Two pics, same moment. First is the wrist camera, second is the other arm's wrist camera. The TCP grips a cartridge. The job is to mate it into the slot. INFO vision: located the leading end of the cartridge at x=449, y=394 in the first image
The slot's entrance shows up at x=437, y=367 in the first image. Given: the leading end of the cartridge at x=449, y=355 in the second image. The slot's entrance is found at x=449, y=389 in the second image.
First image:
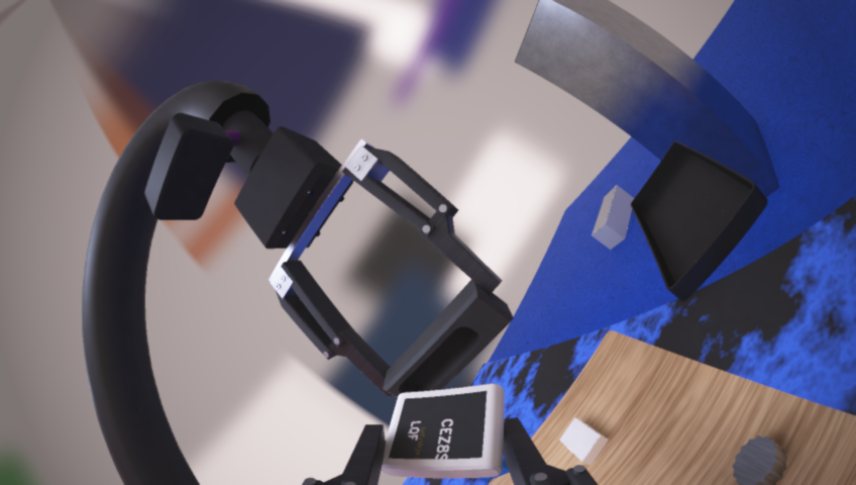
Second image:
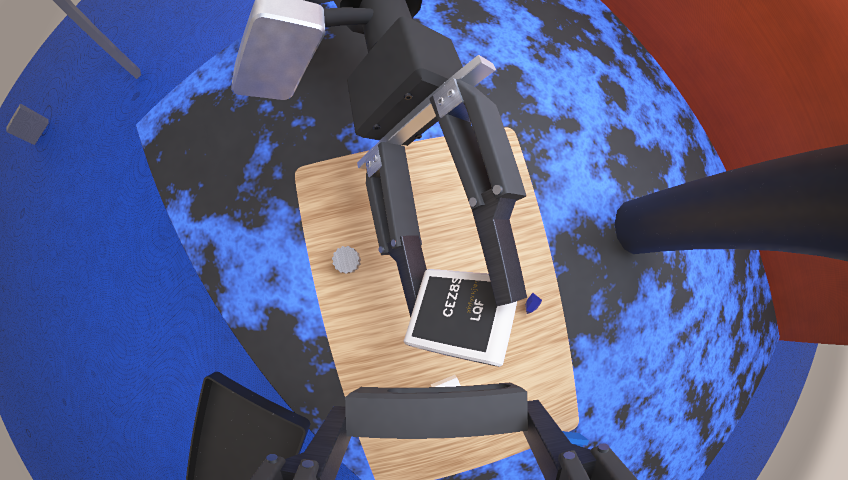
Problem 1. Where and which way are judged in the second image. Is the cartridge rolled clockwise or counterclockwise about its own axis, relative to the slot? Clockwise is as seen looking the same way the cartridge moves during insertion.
Clockwise
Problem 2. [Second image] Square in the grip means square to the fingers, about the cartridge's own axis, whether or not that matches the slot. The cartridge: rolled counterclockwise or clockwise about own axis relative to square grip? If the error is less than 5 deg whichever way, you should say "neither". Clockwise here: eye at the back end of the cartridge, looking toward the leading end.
Counterclockwise
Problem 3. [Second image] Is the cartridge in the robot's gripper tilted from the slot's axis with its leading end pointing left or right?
Left
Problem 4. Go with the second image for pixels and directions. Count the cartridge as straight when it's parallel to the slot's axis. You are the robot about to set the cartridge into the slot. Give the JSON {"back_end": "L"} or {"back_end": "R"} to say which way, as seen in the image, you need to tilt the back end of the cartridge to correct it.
{"back_end": "L"}
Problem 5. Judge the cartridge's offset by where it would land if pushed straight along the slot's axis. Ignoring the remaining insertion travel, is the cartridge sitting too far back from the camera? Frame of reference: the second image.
Yes.
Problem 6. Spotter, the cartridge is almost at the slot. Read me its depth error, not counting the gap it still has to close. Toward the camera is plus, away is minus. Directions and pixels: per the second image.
-9.5 mm
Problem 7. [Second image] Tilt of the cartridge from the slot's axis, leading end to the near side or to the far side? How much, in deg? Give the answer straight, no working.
5 deg to the near side
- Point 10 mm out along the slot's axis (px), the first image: x=437, y=377
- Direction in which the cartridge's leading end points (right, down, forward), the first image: [0.17, -0.48, 0.86]
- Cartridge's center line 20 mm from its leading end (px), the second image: x=459, y=320
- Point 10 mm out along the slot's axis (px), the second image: x=448, y=370
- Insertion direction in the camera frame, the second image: [0.02, 0.94, -0.33]
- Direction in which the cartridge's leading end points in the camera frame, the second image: [-0.28, 0.89, -0.37]
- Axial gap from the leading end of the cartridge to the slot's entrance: 17.3 mm
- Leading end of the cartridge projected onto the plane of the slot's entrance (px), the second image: x=450, y=387
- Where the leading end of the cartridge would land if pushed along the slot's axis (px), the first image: x=449, y=376
